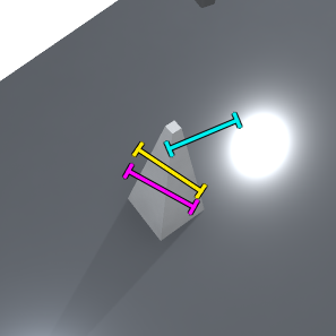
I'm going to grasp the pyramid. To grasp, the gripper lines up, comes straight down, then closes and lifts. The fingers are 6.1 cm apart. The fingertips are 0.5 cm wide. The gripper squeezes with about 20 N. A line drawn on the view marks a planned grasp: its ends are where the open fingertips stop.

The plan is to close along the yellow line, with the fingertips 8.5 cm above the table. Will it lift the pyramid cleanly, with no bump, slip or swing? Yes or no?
Yes
